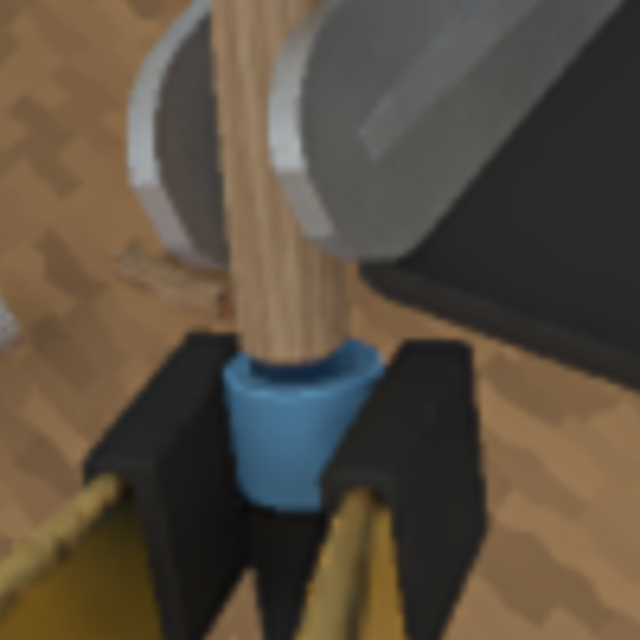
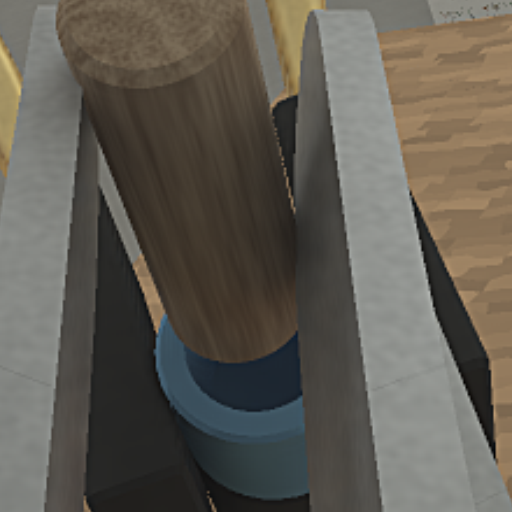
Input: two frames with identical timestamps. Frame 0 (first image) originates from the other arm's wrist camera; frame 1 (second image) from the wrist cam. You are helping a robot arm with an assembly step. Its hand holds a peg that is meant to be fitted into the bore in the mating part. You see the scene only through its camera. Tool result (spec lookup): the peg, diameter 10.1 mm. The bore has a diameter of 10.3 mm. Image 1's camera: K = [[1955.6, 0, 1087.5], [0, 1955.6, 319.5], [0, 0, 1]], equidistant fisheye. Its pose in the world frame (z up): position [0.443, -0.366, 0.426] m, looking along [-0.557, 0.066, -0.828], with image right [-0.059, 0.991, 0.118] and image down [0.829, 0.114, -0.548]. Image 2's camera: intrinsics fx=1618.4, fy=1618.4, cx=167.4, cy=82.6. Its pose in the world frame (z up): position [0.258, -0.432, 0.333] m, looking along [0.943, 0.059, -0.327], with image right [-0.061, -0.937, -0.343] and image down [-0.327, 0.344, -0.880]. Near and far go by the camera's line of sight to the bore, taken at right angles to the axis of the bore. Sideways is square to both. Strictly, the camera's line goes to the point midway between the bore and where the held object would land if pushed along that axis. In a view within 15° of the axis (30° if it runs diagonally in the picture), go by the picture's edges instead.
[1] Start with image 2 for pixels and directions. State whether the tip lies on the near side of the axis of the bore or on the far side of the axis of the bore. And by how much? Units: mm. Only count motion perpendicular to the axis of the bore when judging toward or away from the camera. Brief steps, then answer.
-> Image 2: tip at (238, 299), bore at (256, 342)
Image 1: tip at (295, 345), bore at (303, 362)
Let g be the gap along the axis, d the offset away from image 2's camera, and s the offset to the right in image 2
s ≈ -0.4 mm
In image 2 it looks 3.1 mm out along the axis: 0.44 g + 0.9 d = 3.1
In image 1 it looks 1.6 mm out along the axis: 0.93 g - 0.34 d + 0.15 s = 1.6
Solving: g = 2.6 mm, d = 2.2 mm
Answer: 2.2 mm to the far side
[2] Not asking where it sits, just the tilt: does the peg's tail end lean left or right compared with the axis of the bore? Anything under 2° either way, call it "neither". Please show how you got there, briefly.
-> Tip at (238, 299)
30 mm back along its center line: (163, 52)
If it were straight, that would be at (163, 52)
The difference has a component of 0.0 px left
At about 18.45 px/mm, that's 0.0 / 18.45 = 0.0 mm
Its tail end leans asin(0.0 / 30) = 0° that way
Answer: neither
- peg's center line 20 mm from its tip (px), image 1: (276, 126)
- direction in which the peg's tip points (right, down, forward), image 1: [-0.05, 0.93, 0.36]
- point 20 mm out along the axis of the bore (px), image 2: (214, 199)
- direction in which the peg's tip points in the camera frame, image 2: [0.17, 0.56, 0.81]
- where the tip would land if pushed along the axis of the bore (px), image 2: (243, 316)
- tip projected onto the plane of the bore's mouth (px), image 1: (298, 372)
